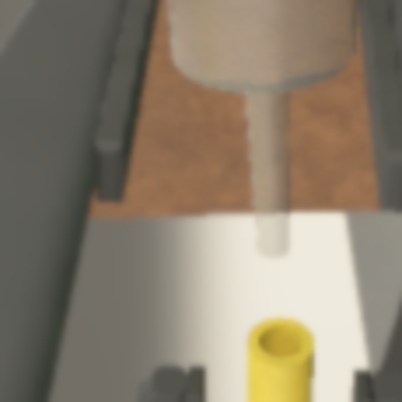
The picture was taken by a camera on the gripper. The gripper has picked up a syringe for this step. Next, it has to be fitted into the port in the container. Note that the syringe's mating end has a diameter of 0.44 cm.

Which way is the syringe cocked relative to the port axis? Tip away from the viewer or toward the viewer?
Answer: toward
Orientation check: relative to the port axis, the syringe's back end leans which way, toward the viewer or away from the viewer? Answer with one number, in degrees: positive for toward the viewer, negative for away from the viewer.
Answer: -3
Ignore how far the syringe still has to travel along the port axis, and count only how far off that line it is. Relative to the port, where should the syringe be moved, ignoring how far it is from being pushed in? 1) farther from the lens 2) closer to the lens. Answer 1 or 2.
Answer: 2
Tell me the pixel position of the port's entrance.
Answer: [280, 341]
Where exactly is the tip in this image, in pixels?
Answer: [274, 248]
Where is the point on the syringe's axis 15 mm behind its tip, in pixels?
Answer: [268, 125]
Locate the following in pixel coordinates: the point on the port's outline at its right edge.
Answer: [303, 341]
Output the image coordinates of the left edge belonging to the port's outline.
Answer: [258, 340]
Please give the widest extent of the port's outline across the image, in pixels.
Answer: 45
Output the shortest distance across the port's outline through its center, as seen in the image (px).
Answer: 32
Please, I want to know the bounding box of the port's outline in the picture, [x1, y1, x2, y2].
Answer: [258, 325, 303, 357]
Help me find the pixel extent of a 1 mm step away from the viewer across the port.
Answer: 6.6
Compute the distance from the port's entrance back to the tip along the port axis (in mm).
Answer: 11
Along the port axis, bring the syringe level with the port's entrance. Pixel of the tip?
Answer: [272, 332]
